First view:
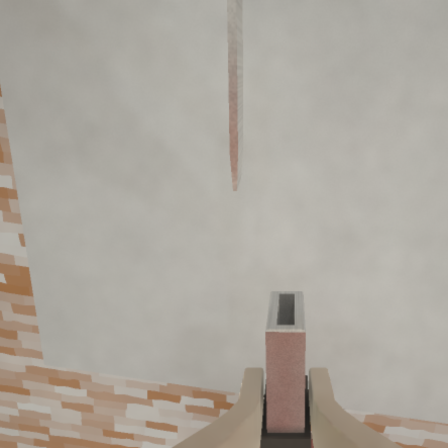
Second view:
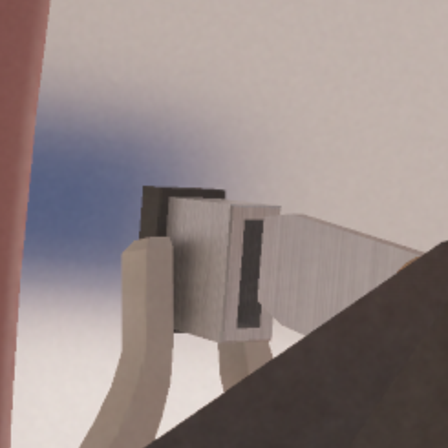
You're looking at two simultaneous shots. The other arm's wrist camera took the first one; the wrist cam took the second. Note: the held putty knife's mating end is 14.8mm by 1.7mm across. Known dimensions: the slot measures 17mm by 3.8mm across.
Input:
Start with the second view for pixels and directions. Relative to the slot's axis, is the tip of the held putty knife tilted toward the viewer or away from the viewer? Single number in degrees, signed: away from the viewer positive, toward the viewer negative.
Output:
-3
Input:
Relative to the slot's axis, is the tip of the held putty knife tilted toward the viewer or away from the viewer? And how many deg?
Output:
Toward, 3°
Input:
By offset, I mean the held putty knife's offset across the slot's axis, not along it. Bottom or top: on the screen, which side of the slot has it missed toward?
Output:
top
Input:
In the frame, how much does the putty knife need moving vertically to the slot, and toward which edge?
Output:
2 mm, toward the bottom edge
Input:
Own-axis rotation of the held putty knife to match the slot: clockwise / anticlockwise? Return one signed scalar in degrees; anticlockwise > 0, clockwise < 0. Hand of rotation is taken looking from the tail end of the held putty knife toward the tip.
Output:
-2
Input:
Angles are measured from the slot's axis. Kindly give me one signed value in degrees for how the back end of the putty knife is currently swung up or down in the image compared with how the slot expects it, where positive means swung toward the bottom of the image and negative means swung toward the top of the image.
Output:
+5°
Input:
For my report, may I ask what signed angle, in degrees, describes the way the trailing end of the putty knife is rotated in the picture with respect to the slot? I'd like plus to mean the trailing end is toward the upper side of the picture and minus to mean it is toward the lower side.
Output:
-5°
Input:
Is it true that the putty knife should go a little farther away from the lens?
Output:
Yes
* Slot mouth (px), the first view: x=286, y=308
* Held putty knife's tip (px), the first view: x=237, y=184
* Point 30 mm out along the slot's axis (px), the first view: x=286, y=175
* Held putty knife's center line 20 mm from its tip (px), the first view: x=236, y=86
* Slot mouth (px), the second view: x=252, y=273
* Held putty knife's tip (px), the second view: x=263, y=258
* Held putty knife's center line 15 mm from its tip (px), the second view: x=317, y=279
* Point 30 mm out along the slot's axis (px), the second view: x=343, y=292
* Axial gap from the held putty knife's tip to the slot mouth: 28 mm
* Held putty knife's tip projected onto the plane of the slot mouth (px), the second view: x=185, y=244
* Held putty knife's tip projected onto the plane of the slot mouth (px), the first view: x=241, y=300
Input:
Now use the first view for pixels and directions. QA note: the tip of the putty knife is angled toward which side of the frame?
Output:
Left
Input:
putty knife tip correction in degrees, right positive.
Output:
2
